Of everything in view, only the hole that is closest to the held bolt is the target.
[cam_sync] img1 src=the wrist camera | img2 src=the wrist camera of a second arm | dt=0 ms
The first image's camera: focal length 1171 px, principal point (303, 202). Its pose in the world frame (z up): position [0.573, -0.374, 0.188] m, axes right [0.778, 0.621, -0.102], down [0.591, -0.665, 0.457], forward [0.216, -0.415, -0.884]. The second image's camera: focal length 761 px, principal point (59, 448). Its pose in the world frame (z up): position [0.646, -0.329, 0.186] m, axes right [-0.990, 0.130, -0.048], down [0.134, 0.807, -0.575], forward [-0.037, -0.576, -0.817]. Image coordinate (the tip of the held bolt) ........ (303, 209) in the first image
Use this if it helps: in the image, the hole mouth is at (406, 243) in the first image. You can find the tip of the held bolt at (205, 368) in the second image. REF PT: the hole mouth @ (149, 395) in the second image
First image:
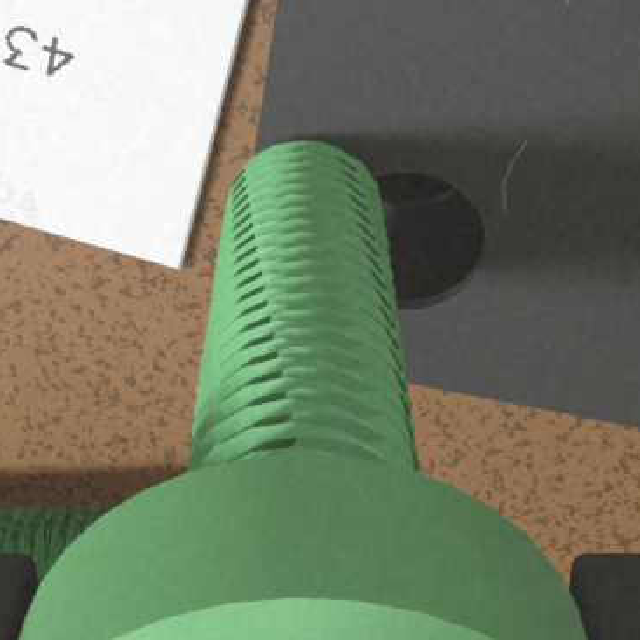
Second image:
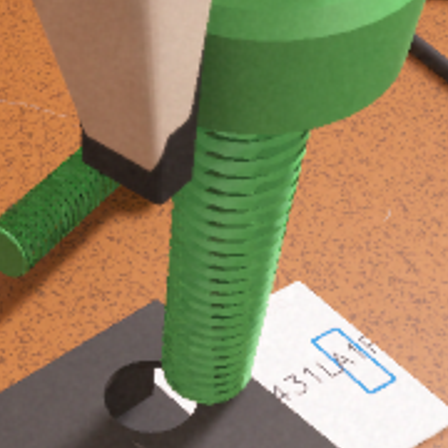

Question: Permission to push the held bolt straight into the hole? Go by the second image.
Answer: No. Tilt the held bolt's tail end 7° further from the camera, pivoting on its tip. Move the held bolt 11 mm to the left and 8 mm nearer to the camera. Then push it straight in.
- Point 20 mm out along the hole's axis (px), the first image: (401, 329)
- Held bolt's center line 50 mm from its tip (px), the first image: (303, 446)
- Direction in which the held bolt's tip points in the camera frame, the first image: [0.00, -0.41, 0.91]
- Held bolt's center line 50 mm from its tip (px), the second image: (232, 193)
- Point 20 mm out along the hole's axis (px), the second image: (154, 330)
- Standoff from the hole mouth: 1 mm
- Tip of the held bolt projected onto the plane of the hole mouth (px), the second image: (205, 372)
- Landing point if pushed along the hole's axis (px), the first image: (304, 204)
